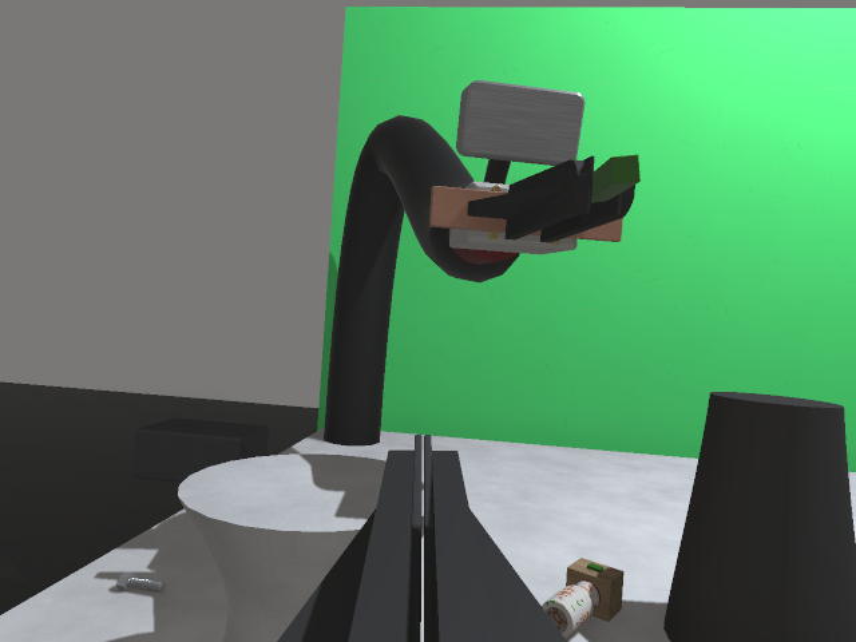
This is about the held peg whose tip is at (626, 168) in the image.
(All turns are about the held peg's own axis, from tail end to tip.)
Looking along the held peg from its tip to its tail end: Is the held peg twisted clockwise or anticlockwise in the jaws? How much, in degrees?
8.7° anticlockwise
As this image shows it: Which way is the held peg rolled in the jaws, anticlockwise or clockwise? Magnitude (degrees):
8.7° anticlockwise
